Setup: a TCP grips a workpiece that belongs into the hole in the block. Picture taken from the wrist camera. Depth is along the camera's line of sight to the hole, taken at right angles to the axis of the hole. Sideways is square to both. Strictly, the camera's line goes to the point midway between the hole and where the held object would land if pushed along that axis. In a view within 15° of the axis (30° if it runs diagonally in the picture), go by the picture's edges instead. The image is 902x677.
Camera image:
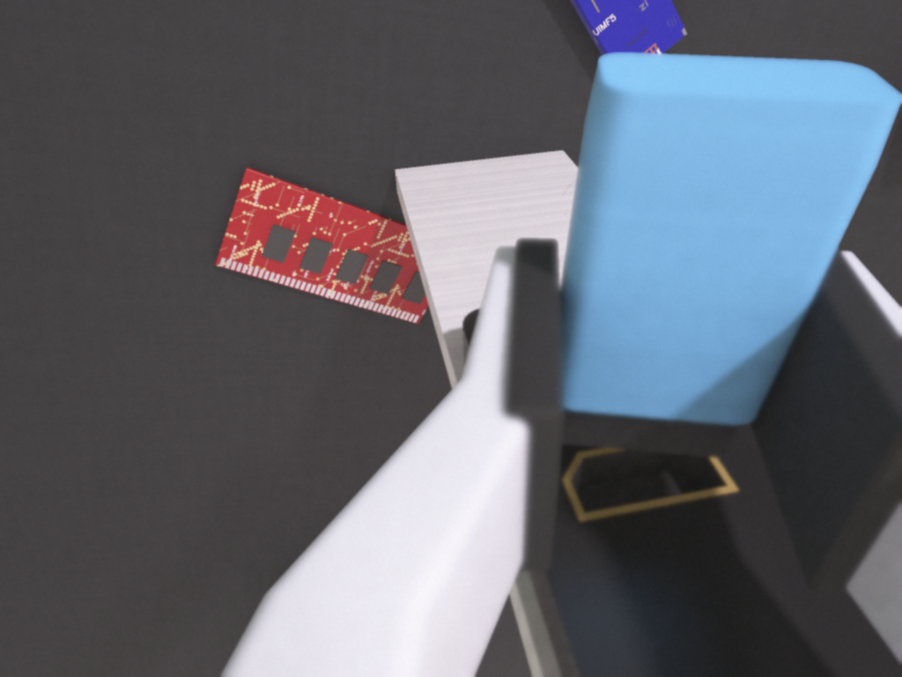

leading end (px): (635, 426)
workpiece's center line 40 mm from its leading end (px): (712, 171)
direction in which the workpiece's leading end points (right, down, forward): [-0.01, 0.76, 0.65]
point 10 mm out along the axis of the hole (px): (653, 430)
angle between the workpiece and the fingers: 88°
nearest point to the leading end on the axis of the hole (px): (655, 421)
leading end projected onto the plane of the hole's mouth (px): (624, 478)
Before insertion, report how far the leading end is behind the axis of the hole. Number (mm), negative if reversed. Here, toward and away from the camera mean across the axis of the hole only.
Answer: -2.0
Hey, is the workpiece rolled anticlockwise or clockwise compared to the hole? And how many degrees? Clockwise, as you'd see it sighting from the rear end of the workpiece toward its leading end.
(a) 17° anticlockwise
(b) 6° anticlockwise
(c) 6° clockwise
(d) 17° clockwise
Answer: d
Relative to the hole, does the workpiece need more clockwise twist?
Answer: No.
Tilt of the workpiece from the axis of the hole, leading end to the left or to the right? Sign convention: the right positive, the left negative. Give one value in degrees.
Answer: -3
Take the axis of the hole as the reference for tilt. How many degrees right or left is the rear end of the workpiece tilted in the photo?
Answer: 3° right.
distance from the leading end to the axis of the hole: 3.3 mm
